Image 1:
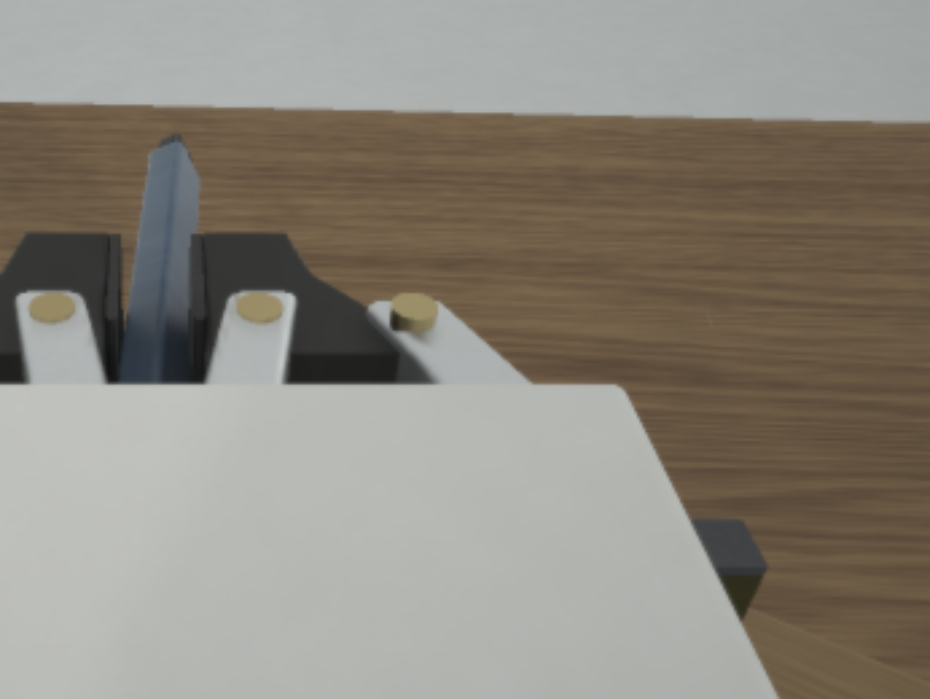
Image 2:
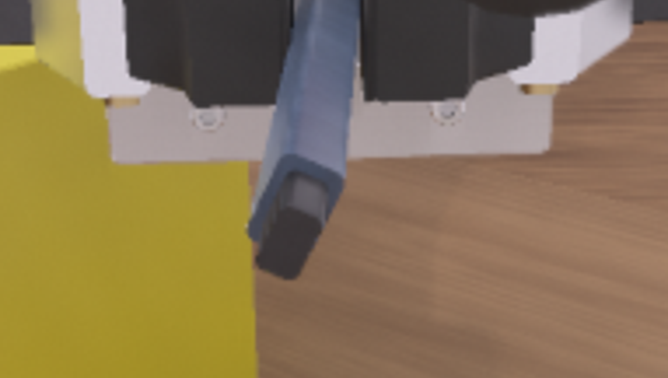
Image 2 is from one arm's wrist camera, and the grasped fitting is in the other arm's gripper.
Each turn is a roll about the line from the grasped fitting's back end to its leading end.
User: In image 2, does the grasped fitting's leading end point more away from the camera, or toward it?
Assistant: Toward
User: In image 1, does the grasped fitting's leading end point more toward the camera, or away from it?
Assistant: Away
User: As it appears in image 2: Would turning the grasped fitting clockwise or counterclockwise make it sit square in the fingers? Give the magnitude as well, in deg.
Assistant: Counterclockwise, 25°
